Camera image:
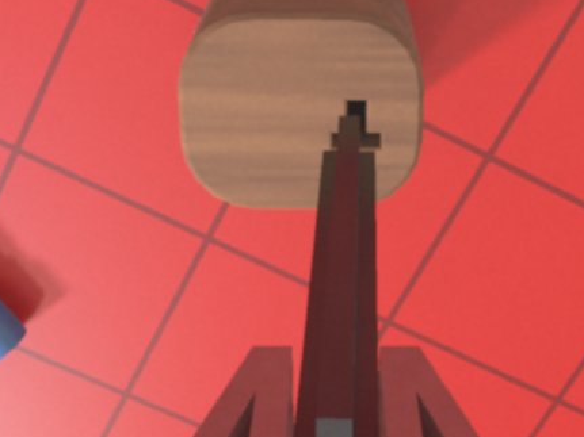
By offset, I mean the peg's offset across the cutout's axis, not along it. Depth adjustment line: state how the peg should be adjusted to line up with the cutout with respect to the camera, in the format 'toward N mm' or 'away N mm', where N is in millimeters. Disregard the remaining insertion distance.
away 3.0 mm
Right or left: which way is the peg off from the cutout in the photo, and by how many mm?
Left, 1.3 mm
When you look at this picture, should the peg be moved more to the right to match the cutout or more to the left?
right
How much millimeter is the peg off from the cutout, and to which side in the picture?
1.3 mm to the left
